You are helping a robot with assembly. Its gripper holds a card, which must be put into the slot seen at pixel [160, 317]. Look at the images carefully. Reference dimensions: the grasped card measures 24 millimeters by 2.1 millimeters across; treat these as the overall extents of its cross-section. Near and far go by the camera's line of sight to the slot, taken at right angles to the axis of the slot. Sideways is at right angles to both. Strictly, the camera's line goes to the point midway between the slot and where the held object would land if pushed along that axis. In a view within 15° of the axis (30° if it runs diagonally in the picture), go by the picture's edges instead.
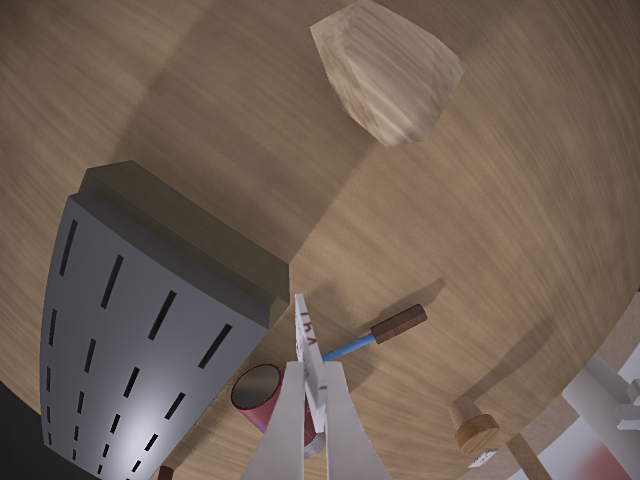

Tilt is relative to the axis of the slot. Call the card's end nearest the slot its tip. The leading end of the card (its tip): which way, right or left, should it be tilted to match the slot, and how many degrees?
Right, 8°
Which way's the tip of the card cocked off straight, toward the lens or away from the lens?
Toward
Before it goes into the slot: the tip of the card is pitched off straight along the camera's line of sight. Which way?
Toward the lens
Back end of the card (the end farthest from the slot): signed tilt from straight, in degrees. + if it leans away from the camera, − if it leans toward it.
4°
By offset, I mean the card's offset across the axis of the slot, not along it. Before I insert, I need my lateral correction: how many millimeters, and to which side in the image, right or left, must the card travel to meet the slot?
43.6 mm, left
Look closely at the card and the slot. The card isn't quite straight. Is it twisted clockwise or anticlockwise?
anticlockwise
